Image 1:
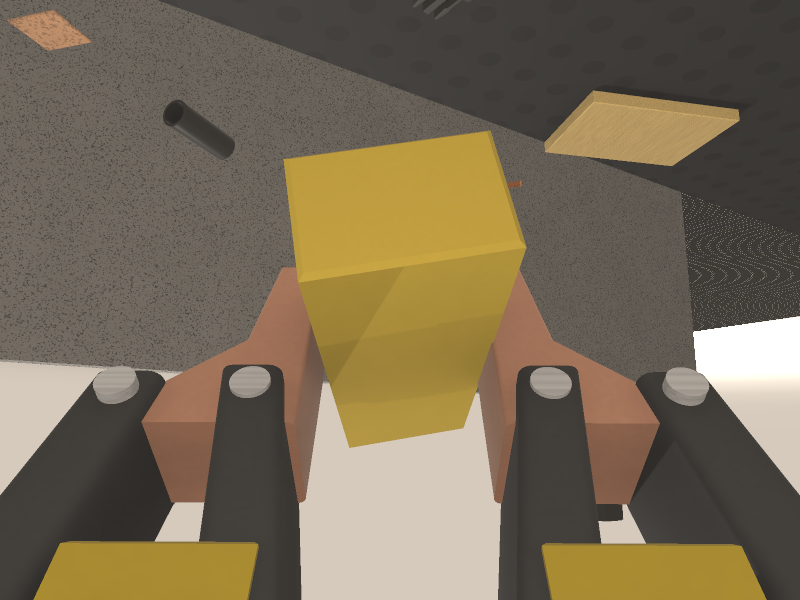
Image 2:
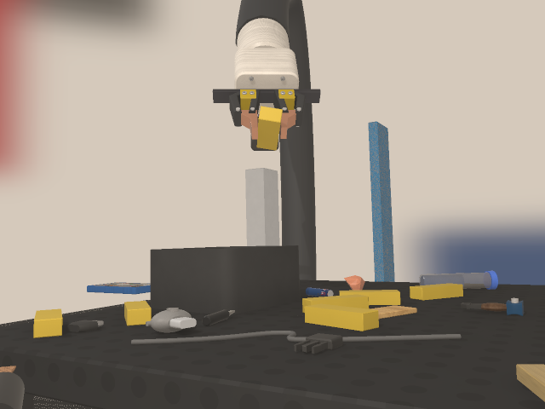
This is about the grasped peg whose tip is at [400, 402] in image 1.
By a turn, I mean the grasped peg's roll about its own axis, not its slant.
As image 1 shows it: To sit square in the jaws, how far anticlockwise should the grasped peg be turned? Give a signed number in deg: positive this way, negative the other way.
-10.1

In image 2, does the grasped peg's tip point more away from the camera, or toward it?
Toward
